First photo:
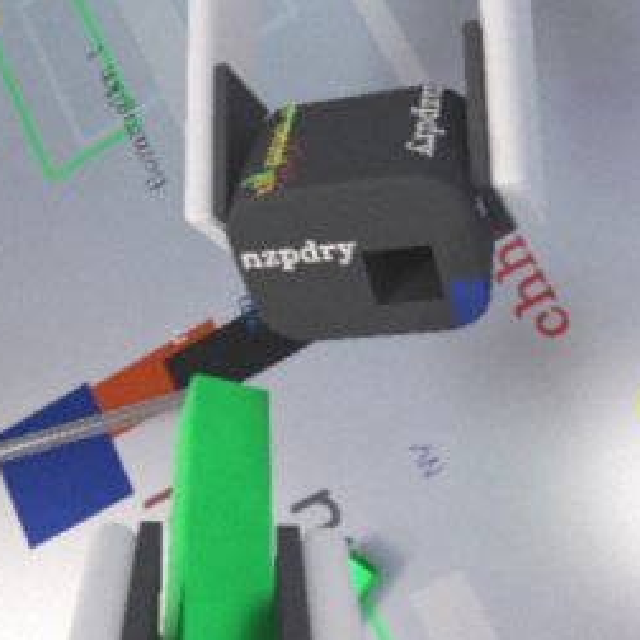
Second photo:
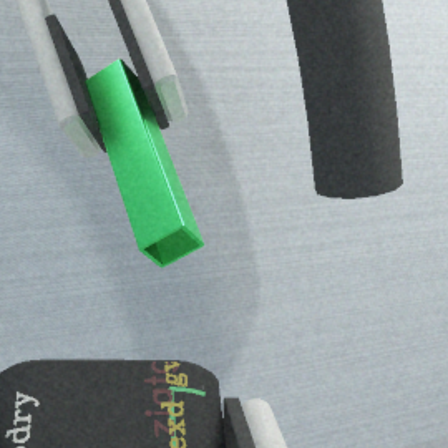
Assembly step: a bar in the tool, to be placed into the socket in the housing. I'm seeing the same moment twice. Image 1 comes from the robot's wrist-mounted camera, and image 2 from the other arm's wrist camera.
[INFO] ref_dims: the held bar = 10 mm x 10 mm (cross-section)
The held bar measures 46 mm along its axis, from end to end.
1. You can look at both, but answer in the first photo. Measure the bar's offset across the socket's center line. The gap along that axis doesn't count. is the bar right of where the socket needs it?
no
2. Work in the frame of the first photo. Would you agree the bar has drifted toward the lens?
No
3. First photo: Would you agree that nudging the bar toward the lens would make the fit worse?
No
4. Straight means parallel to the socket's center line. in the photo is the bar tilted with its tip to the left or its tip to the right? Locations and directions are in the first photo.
left
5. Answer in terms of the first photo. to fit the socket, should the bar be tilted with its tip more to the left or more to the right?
right
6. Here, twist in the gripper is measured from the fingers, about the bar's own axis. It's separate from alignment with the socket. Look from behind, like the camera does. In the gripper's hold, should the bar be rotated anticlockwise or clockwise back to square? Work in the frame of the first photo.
It should be rotated anticlockwise by 13 degrees.
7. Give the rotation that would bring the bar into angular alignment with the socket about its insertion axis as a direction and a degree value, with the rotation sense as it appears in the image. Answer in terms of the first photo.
anticlockwise 32 deg
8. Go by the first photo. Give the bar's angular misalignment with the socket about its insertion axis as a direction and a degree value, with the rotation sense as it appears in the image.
clockwise 32 deg
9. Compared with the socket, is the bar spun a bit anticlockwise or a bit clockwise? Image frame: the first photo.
clockwise
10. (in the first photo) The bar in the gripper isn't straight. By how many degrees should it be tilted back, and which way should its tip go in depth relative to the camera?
10°, tip toward the camera
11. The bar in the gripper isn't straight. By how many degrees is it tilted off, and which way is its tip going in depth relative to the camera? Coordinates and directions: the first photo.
10°, tip away from the camera
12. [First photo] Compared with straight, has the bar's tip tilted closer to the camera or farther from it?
Farther from the camera.
